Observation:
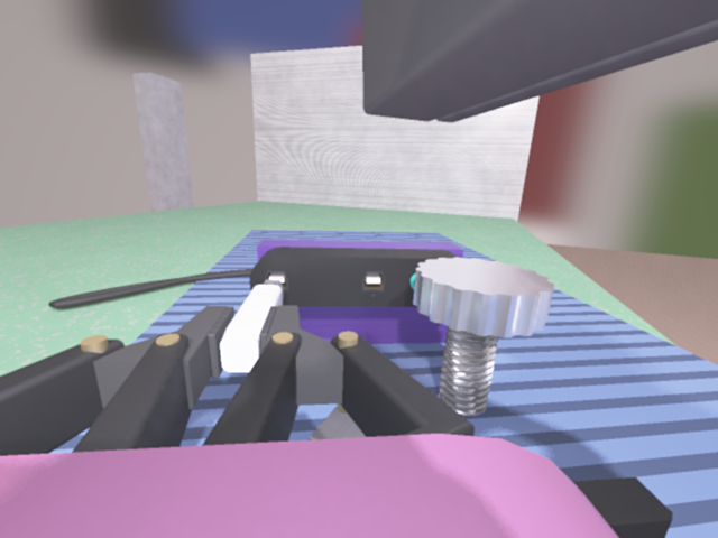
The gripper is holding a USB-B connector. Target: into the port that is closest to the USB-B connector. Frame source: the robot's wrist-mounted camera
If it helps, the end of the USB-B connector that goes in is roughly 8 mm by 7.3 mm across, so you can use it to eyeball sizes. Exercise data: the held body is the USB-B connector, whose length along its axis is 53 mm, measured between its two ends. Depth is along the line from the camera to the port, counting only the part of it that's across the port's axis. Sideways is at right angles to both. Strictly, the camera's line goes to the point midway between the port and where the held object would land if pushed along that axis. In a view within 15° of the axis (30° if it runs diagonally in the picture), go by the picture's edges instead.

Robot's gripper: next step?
It's lined up and straight, so guide it straight in.
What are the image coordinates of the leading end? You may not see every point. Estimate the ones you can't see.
(273, 288)
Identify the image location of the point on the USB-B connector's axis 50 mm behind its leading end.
(242, 350)
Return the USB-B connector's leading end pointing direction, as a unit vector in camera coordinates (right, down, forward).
[-0.09, -0.28, 0.96]
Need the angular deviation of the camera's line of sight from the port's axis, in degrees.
20 degrees
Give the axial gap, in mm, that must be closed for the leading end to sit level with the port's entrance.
9 mm
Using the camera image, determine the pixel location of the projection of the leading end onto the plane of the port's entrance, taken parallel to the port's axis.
(276, 281)
